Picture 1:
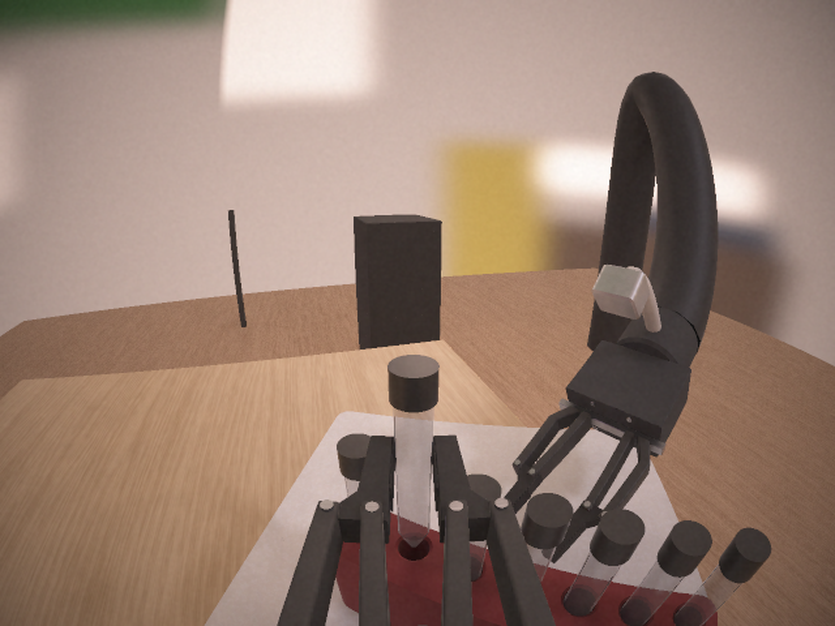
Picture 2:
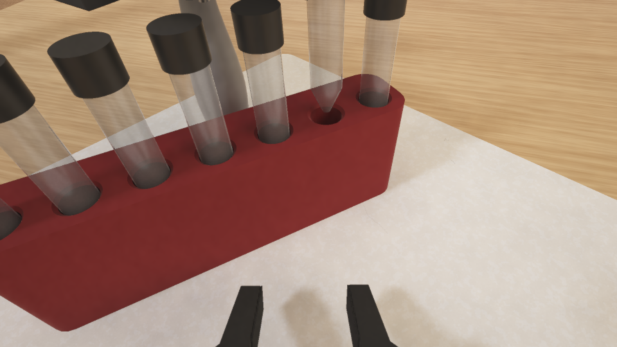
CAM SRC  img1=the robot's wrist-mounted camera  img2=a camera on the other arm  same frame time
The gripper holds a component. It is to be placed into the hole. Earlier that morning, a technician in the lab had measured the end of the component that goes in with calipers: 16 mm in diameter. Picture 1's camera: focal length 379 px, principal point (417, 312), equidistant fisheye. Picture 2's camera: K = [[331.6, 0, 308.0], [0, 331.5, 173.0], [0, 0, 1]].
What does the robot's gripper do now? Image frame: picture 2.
It's lined up and straight, so push it straight in.
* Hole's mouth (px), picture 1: (413, 546)
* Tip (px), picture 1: (413, 544)
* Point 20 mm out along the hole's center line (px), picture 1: (413, 524)
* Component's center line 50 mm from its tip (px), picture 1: (413, 480)
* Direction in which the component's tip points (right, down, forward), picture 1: [0.00, 0.94, 0.33]
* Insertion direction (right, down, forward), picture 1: [0.00, 0.95, 0.33]
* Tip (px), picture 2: (326, 110)
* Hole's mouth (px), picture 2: (326, 113)
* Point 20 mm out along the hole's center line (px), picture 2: (326, 79)
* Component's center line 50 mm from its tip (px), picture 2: (325, 12)
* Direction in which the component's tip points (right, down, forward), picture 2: [0.04, 0.69, 0.72]
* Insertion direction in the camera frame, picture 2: [0.04, 0.69, 0.72]
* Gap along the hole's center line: 2 mm
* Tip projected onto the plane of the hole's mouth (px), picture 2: (326, 113)
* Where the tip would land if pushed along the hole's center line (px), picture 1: (413, 546)

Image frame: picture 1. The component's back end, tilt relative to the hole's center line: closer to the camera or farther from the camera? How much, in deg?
Closer, 0.1°

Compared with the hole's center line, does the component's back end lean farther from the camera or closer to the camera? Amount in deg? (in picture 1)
Closer, 0.1°
